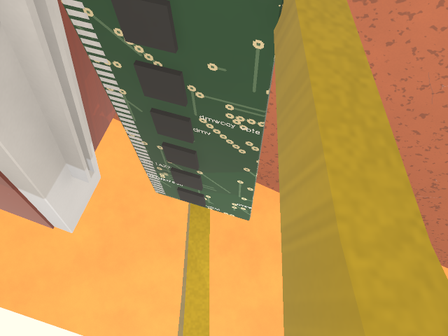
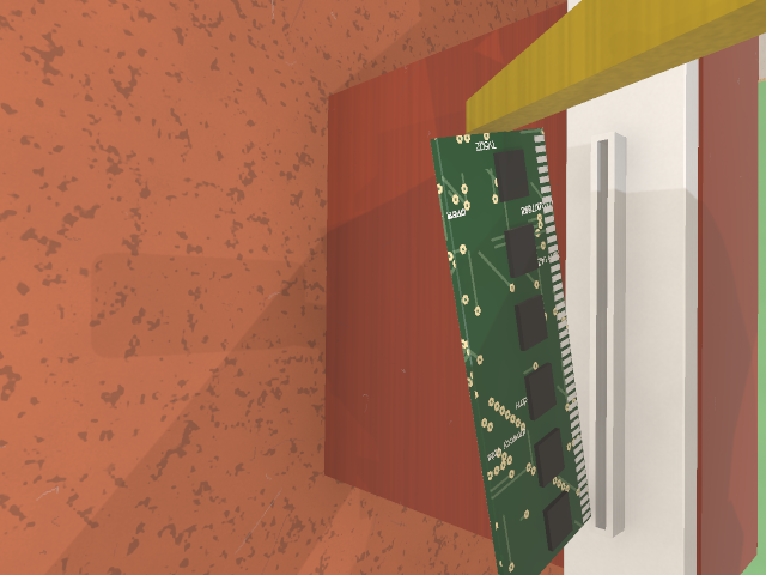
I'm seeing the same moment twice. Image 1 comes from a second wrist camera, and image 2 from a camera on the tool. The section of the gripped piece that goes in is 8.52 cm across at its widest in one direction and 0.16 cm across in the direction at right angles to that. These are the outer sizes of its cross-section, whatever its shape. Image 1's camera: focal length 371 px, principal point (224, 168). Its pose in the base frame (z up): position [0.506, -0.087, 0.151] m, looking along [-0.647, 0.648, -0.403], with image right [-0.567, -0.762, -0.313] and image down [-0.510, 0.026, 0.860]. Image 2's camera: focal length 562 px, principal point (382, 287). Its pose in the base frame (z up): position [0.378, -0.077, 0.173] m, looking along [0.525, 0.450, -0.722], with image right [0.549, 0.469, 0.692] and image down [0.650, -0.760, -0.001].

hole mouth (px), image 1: (74, 114)
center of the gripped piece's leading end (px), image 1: (123, 123)
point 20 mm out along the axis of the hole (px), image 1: (155, 147)
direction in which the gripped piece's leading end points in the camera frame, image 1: [-0.95, -0.27, 0.15]
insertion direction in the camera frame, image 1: [-0.92, -0.38, -0.08]
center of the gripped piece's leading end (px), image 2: (565, 333)
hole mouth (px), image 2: (601, 333)
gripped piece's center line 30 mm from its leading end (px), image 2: (482, 382)
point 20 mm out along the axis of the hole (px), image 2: (555, 337)
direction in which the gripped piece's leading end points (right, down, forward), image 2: [0.71, -0.24, 0.67]
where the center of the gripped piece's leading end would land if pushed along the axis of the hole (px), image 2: (589, 331)
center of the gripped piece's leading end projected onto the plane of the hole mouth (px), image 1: (79, 105)
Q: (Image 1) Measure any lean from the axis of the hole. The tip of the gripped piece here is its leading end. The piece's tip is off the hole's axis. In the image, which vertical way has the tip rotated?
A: Down
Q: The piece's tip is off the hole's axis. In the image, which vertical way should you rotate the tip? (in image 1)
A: Up
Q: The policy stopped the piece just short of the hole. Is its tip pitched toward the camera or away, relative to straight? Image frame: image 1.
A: Its tip is pitched away from the camera.
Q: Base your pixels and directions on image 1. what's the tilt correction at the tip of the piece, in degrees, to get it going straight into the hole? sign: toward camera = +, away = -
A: +13.2°
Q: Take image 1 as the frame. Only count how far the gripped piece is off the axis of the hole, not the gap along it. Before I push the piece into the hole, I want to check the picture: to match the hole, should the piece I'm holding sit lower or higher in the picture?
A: lower
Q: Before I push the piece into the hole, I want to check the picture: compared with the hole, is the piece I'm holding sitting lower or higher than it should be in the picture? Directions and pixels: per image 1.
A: higher
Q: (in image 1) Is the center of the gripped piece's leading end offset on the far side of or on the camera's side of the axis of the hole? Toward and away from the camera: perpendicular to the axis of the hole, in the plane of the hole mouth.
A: far side
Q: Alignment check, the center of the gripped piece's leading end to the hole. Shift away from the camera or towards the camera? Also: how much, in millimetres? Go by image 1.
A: towards, 2 mm
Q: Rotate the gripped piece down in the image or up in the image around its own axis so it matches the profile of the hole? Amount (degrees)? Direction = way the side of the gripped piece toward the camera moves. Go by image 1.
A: 0.0°
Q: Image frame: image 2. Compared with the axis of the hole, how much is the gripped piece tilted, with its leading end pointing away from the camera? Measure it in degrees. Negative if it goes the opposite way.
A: -2.5
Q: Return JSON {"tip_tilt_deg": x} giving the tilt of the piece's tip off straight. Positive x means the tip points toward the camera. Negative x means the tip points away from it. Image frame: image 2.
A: {"tip_tilt_deg": 2.5}
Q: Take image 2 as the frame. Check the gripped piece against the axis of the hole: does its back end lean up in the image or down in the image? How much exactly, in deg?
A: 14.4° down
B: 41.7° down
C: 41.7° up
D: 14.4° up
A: A
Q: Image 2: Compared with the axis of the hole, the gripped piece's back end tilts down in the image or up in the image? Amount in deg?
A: down, 14.4°
